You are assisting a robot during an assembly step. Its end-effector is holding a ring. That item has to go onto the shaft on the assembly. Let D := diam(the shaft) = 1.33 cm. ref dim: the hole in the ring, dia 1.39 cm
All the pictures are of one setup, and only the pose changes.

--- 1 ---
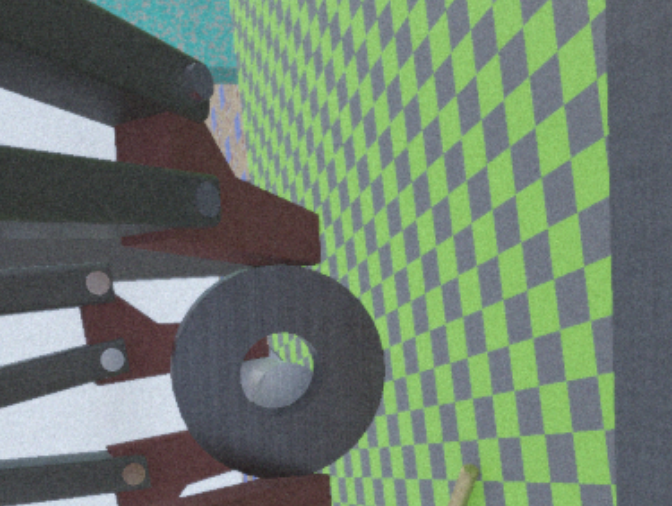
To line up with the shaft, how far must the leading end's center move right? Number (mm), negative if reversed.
+3.5

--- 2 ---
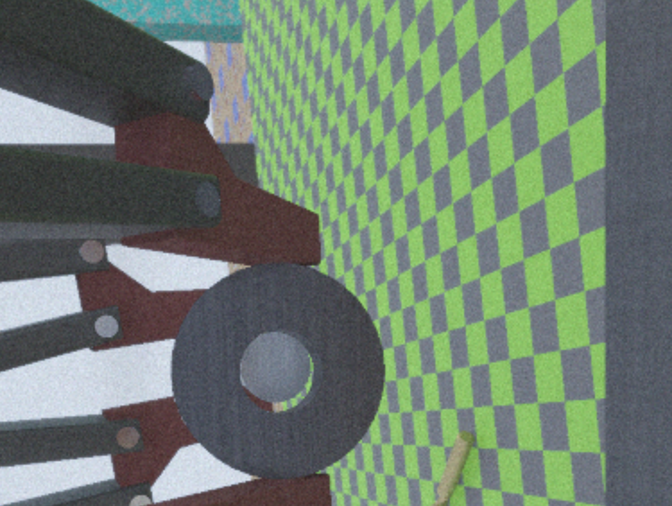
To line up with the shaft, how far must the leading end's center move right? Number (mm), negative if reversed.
+2.0

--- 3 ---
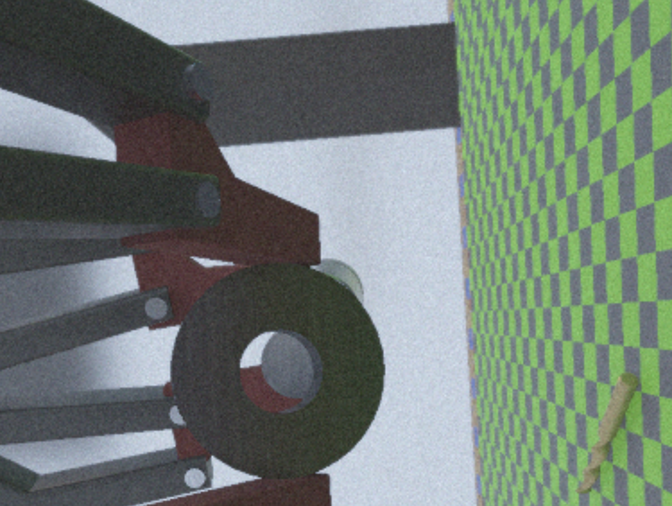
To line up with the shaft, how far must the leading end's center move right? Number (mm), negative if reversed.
+3.3

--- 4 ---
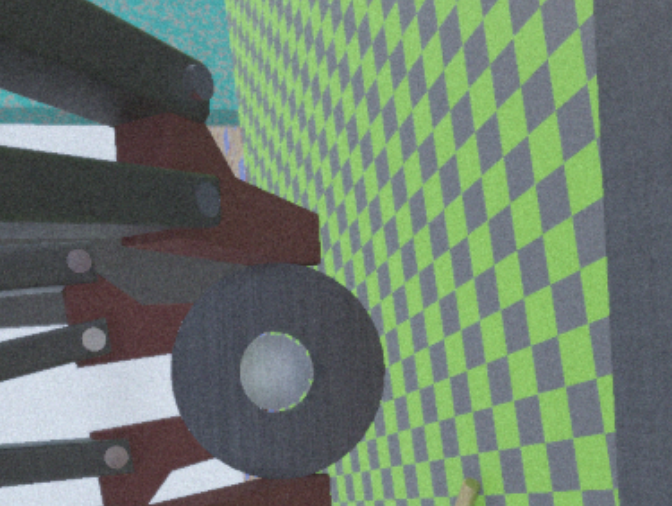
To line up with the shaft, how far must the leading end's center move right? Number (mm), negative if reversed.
0.0
